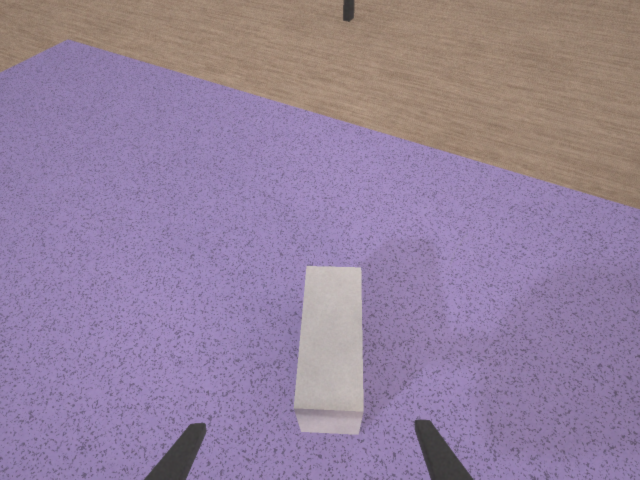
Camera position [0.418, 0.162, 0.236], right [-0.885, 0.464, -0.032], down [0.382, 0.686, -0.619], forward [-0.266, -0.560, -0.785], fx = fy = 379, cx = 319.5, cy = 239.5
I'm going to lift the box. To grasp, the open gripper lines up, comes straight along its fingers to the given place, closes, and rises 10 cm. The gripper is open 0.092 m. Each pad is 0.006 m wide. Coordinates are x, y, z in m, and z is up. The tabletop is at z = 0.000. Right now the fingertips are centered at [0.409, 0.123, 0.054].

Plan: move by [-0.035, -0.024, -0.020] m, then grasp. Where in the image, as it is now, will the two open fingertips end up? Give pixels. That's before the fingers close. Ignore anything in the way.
[265, 361] and [435, 357]

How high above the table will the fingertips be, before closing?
0.034 m

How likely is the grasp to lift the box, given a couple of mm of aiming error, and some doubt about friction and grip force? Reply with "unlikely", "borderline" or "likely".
likely
